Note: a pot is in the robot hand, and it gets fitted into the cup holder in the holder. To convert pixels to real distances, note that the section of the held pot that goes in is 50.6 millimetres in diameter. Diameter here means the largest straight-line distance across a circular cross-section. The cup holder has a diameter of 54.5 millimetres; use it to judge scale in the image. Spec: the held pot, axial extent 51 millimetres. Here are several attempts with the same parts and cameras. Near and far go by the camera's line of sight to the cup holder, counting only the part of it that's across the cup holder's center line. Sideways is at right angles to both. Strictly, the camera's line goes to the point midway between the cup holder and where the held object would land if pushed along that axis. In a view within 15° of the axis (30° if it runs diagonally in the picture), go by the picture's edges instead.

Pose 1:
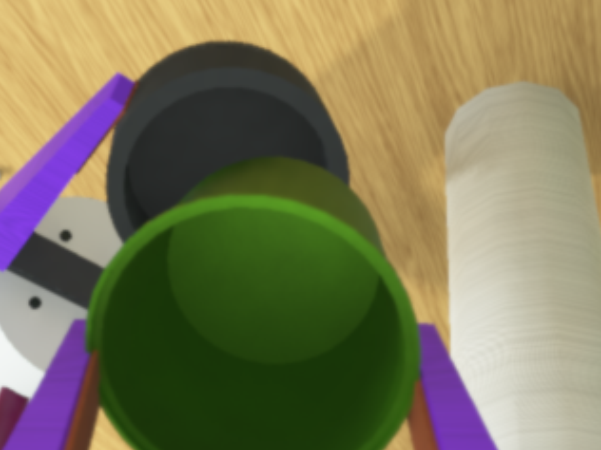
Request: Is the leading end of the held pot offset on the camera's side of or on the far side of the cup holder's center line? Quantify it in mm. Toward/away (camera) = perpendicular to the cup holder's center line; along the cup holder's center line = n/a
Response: 6.0 mm to the far side
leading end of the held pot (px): (272, 266)
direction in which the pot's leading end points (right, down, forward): [0.11, -0.40, 0.91]

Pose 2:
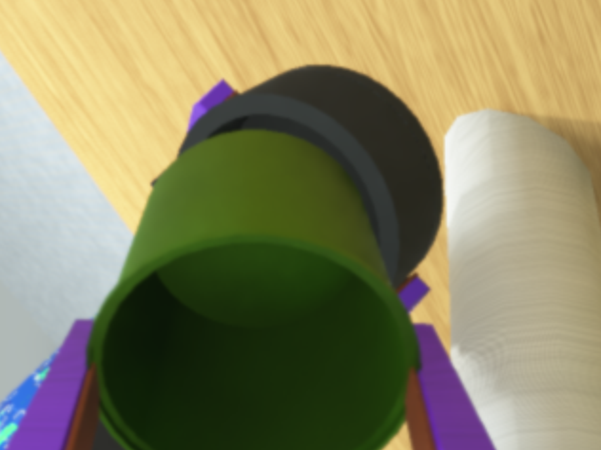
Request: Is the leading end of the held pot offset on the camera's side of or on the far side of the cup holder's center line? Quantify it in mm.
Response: 5.8 mm to the camera's side
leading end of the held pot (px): (254, 237)
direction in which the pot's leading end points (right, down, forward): [0.02, -0.60, 0.80]

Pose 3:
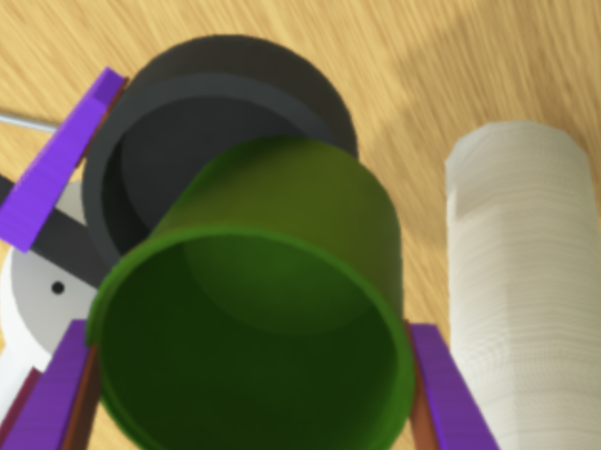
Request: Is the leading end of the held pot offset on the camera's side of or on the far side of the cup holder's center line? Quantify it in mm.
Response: 1.7 mm to the far side
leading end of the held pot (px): (287, 243)
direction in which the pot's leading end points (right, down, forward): [0.20, -0.55, 0.81]
